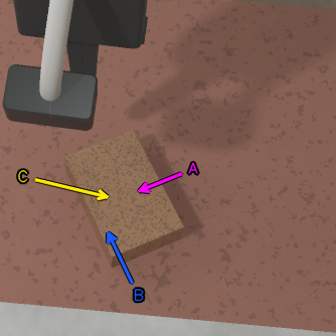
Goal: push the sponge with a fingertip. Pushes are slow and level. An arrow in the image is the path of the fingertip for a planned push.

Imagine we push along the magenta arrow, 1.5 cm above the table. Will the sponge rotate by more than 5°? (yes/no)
no
